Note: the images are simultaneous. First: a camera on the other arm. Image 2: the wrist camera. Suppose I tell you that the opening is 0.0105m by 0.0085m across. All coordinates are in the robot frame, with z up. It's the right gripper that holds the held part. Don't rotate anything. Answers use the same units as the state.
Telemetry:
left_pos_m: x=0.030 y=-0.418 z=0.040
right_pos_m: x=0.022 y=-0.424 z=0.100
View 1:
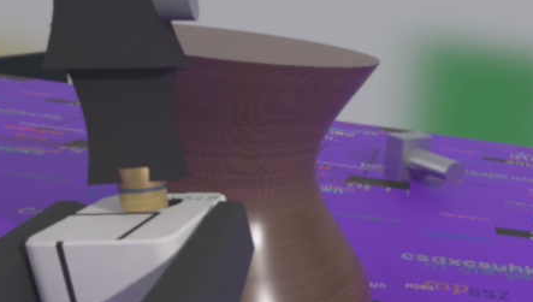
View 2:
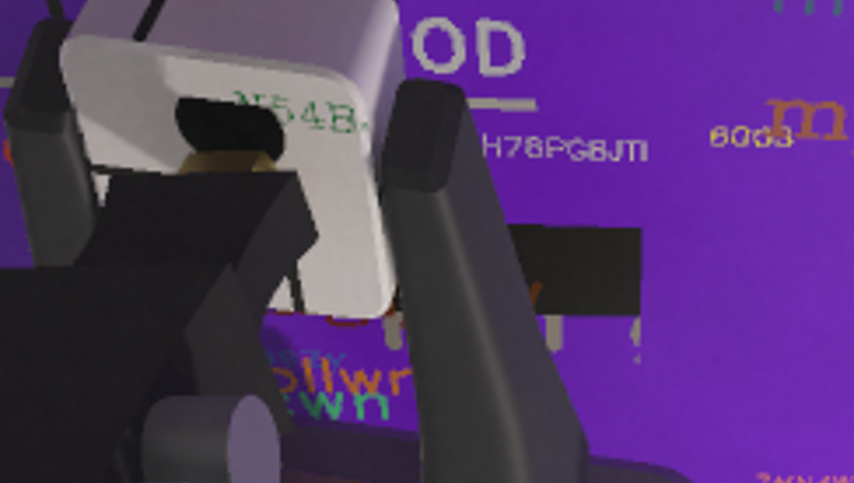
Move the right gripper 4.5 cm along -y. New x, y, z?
x=0.022 y=-0.469 z=0.100
